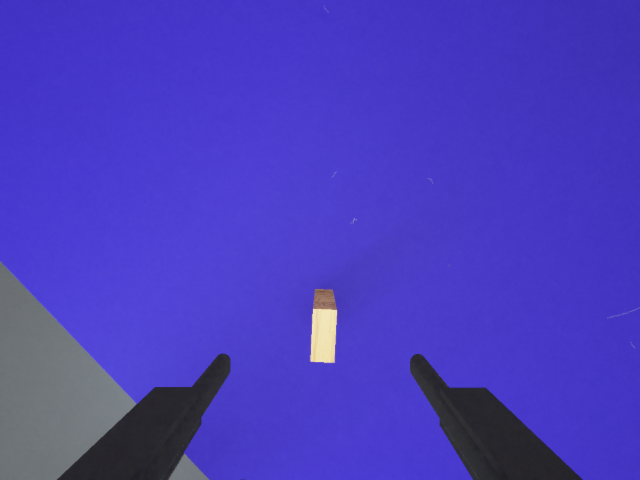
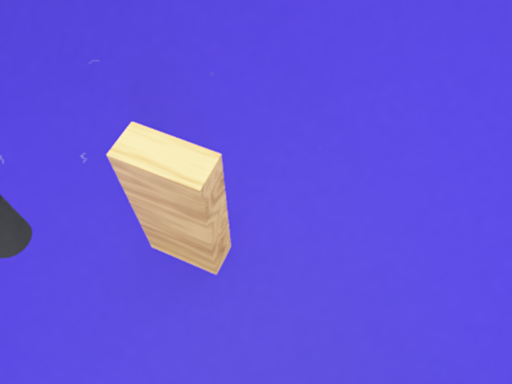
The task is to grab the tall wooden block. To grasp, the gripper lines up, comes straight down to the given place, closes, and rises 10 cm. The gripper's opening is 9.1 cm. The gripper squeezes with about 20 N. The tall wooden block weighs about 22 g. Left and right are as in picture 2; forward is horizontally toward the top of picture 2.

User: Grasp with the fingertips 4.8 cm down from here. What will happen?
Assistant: It's held firmly, and lifts cleanly.
